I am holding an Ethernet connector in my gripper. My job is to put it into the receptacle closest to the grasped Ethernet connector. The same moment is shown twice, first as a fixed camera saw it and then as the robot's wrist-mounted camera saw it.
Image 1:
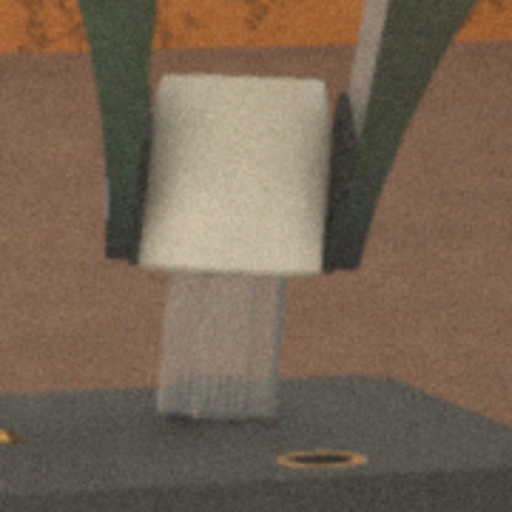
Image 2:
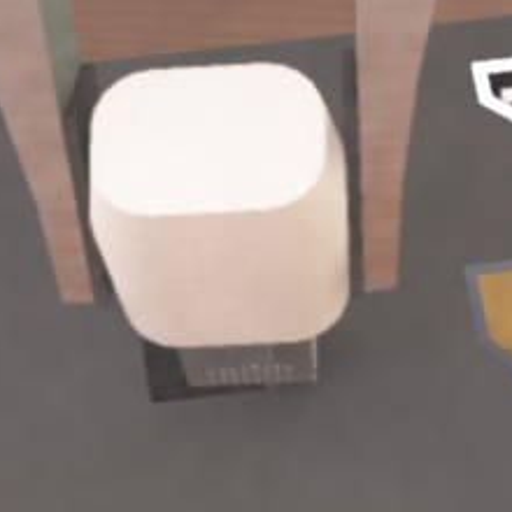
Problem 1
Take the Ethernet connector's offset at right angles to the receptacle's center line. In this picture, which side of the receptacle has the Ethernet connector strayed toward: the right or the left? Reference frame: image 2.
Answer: It has strayed toward the right.
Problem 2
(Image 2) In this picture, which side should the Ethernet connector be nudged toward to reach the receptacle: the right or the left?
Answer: It should be nudged toward the left.
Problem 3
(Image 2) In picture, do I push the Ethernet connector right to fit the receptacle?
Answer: No
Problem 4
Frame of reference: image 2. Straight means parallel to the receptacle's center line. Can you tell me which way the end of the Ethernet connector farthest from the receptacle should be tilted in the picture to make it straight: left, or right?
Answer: Right
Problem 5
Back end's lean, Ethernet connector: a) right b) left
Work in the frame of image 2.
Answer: b
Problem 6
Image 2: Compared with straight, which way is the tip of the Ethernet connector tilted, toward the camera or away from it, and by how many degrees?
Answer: Away from the camera, 1.6°
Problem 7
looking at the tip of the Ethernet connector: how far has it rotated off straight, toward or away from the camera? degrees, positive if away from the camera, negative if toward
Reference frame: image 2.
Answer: +1.6°
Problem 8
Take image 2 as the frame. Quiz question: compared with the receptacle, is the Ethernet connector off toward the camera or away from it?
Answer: Away from it
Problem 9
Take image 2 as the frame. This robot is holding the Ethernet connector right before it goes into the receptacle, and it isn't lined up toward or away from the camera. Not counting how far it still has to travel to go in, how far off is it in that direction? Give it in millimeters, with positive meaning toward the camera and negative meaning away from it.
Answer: -0.6 mm
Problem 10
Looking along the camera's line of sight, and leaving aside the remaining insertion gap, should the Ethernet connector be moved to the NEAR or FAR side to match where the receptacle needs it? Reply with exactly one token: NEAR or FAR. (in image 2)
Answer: NEAR
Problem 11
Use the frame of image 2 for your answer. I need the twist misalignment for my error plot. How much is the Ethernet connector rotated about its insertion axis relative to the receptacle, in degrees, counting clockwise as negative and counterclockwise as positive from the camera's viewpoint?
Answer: -7.6°
